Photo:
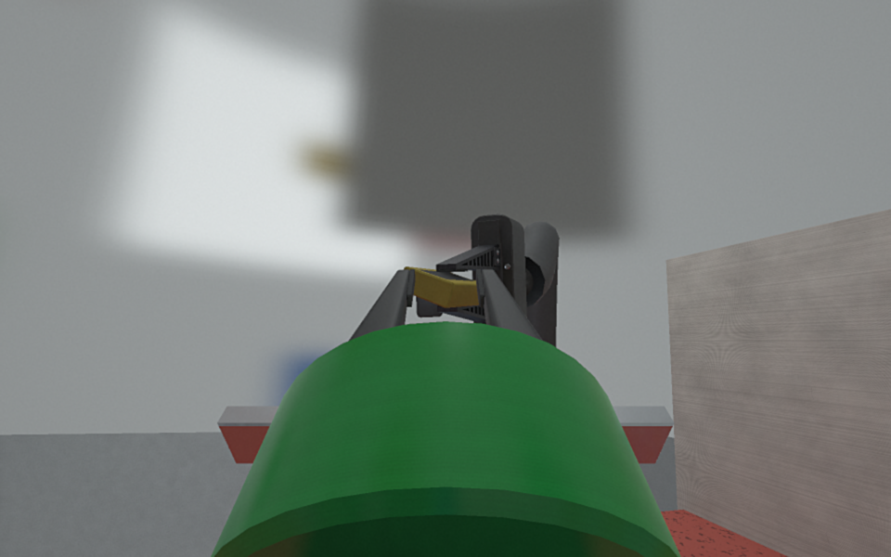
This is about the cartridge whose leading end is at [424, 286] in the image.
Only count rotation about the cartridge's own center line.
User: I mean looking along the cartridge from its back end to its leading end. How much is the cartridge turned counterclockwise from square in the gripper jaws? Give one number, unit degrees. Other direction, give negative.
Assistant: +19
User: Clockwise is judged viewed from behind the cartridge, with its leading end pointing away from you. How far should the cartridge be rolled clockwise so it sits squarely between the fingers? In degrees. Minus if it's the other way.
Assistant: +19
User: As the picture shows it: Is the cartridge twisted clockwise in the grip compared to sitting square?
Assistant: yes
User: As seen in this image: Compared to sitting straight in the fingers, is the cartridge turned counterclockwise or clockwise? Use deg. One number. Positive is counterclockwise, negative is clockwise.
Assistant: -19
